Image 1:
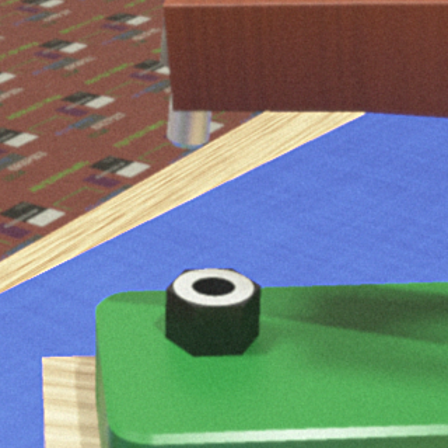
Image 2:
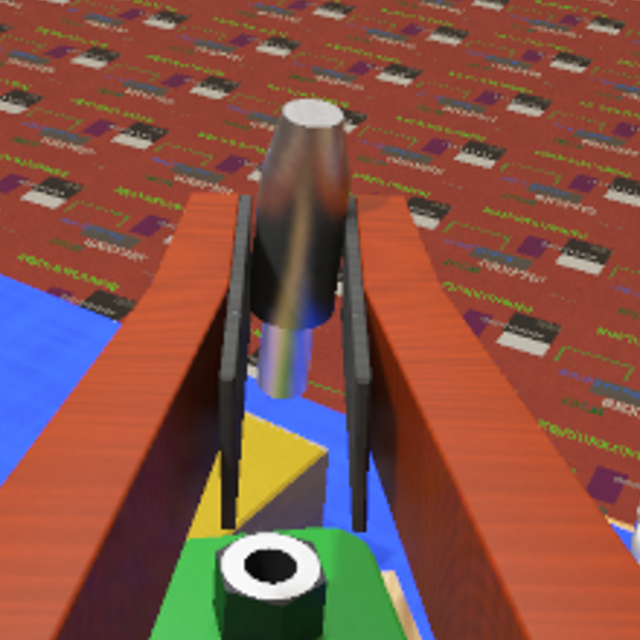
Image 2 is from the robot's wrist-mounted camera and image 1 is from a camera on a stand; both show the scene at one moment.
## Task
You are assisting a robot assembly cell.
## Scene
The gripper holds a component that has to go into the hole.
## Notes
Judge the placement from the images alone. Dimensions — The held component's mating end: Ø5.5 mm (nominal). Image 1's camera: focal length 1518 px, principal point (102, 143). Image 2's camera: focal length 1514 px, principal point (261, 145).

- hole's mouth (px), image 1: (213, 286)
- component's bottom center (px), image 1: (187, 143)
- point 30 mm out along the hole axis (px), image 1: (219, 77)
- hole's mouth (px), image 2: (270, 565)
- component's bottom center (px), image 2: (281, 388)
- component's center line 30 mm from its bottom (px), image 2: (309, 144)
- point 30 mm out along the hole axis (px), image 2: (286, 334)
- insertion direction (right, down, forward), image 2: [-0.05, 0.91, 0.42]
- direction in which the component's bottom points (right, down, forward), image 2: [-0.09, 0.88, 0.47]
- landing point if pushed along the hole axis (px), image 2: (270, 542)
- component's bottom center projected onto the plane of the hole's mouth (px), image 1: (184, 285)

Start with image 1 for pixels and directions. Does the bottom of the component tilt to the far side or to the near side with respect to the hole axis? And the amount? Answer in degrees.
near side, 2°

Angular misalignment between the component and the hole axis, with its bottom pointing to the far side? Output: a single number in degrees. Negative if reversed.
-2

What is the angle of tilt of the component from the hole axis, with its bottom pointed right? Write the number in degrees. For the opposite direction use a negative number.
-4

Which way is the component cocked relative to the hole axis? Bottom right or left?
left

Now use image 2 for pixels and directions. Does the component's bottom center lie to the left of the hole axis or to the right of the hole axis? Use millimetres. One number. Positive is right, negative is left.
0
